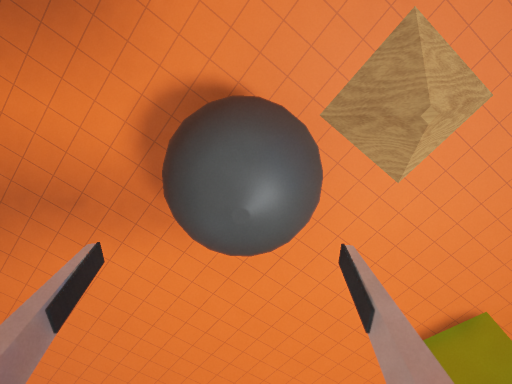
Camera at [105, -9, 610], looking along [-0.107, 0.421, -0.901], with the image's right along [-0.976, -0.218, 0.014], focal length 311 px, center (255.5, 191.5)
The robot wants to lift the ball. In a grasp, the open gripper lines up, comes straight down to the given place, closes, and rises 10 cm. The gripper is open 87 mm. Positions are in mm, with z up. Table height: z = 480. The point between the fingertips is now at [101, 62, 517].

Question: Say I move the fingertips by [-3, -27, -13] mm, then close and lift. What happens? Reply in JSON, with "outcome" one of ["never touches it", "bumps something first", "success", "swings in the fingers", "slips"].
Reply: {"outcome": "success"}

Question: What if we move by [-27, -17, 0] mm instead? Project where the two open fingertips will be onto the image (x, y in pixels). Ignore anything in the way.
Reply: [182, 226] and [426, 227]

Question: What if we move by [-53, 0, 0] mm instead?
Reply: [243, 275] and [467, 276]
